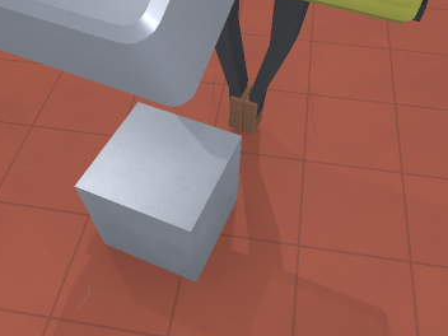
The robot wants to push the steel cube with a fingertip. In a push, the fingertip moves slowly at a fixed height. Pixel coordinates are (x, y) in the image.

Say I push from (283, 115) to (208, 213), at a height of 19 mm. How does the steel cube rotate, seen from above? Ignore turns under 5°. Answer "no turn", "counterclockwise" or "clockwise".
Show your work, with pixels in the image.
In the image, it goes mostly down.
The center of mass is at (167, 194). Projected to the push's height, it's at (169, 200).
The push's line passes right of the center of mass.
Pushing down, right of the center of mass, turns it clockwise.
Answer: clockwise
